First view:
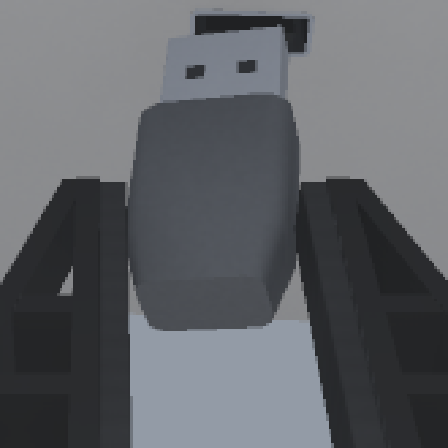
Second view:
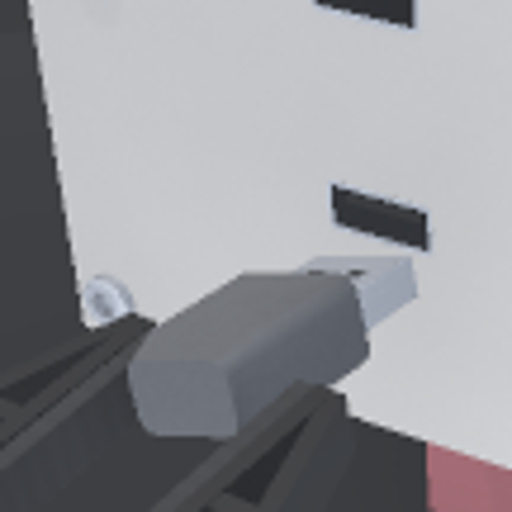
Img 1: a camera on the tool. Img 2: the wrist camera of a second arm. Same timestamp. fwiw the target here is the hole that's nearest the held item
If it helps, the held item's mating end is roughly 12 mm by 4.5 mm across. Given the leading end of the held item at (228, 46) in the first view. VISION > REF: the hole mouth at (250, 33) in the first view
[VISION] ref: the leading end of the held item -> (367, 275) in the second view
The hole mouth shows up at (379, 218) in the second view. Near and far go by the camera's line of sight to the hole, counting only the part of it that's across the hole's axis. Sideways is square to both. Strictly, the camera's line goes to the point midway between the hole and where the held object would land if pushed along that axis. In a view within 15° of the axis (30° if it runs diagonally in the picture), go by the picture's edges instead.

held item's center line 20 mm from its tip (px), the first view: (215, 192)
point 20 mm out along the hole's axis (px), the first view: (255, 153)
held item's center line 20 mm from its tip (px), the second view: (260, 346)
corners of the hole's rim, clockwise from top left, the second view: (330, 184), (426, 212), (429, 251), (334, 223)
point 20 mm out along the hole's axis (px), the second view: (266, 304)
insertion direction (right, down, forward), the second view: [0.52, -0.55, 0.66]
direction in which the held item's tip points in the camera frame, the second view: [0.46, -0.46, 0.76]
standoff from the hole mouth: 6.5 mm
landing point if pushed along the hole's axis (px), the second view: (402, 248)
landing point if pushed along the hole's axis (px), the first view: (228, 10)
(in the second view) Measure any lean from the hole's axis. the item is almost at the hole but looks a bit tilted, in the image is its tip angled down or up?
its tip is angled down.
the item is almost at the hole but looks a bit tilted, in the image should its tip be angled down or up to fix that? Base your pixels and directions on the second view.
its tip should be angled up.
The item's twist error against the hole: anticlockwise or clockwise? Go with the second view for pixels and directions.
The twist error is anticlockwise.
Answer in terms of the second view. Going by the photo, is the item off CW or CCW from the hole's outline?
It's off 14° CCW.
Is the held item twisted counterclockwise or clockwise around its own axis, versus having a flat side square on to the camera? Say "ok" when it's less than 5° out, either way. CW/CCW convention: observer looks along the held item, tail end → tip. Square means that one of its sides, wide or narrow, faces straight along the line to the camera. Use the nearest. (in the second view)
clockwise
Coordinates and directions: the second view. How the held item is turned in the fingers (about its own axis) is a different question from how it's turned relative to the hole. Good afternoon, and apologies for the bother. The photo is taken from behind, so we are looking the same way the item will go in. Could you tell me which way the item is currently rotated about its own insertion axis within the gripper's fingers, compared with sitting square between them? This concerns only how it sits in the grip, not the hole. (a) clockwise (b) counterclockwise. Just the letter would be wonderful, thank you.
b
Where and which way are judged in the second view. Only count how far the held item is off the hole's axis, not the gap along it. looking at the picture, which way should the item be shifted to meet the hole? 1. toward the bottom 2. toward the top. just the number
2
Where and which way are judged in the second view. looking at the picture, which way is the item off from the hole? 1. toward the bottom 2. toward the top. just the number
1
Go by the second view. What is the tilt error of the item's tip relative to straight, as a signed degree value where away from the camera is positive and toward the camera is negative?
+8°
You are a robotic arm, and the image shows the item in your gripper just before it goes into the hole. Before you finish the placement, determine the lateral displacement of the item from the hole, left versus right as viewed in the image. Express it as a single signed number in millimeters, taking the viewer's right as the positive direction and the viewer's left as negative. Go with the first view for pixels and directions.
-2.4 mm
